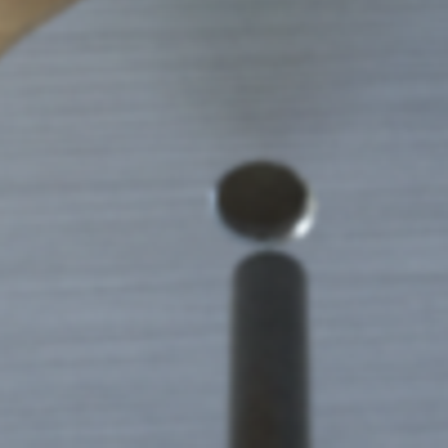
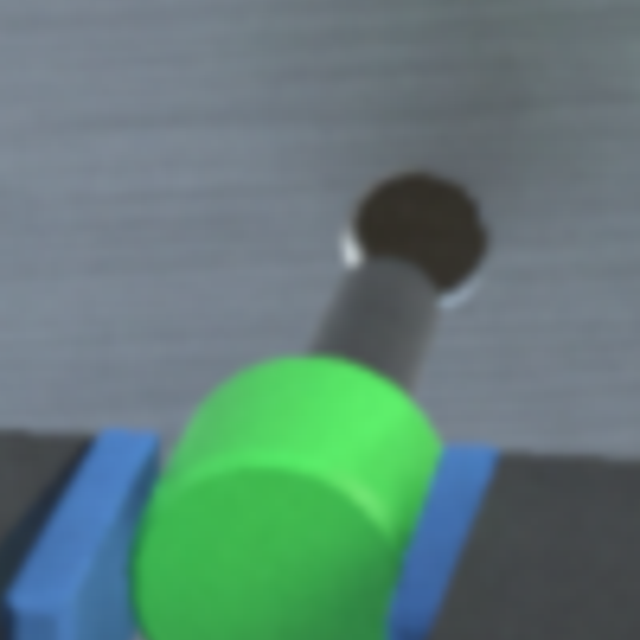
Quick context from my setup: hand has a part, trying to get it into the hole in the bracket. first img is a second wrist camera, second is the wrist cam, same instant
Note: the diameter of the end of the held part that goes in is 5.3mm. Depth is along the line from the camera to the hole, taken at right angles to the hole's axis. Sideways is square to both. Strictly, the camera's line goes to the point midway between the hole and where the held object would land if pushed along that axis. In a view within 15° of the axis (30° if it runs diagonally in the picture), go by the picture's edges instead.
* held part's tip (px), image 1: (269, 280)
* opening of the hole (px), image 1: (262, 204)
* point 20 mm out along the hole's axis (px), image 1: (261, 399)
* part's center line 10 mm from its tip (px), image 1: (269, 382)
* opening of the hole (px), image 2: (418, 239)
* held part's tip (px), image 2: (385, 310)
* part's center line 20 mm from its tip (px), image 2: (325, 456)
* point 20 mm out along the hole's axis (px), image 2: (365, 371)
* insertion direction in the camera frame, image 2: [0.00, -0.40, 0.92]
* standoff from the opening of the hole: 9.2 mm
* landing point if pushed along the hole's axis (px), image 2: (409, 252)
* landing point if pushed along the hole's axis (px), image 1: (269, 196)
